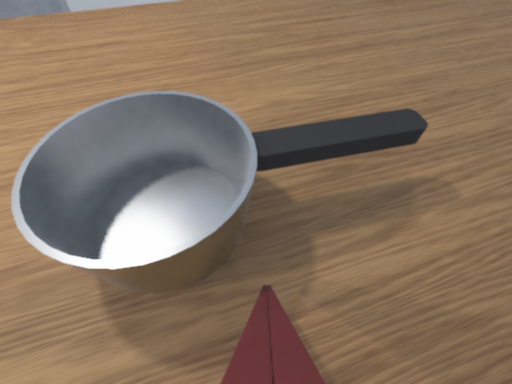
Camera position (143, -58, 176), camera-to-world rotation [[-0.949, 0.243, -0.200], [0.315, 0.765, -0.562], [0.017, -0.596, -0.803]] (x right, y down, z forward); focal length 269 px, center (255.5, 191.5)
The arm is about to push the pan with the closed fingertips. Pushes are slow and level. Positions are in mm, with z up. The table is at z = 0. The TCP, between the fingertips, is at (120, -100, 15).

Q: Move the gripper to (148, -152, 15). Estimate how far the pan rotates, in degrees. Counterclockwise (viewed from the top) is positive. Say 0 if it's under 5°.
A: 0

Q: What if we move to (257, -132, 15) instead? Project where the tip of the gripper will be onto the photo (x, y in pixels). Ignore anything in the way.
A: (13, 312)
